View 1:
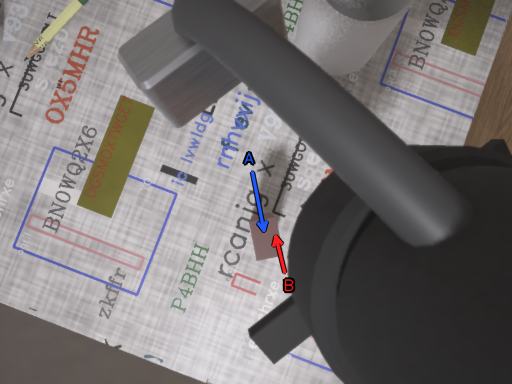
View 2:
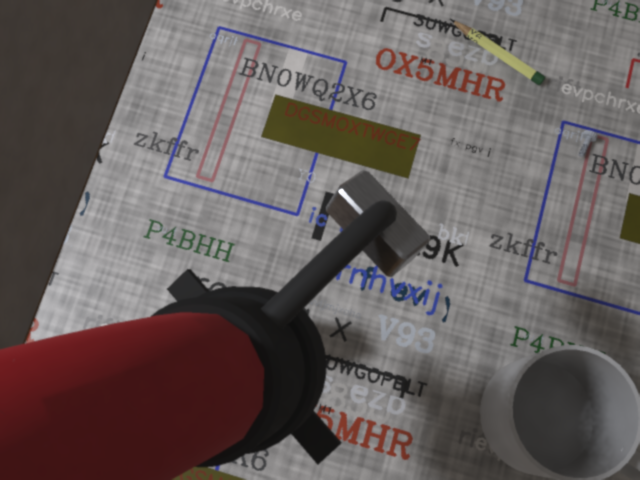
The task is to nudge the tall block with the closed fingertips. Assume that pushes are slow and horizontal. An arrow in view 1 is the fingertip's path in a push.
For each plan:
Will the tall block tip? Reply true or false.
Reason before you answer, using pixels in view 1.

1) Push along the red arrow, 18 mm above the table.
Center of mass: (264, 231)
Path: (284, 272) to (275, 236)
The push is 18 mm up, and the edge of the base is 16 mm past the center of mass.
Tipping takes table friction over about 0.9, and most tables have less.
Answer: false
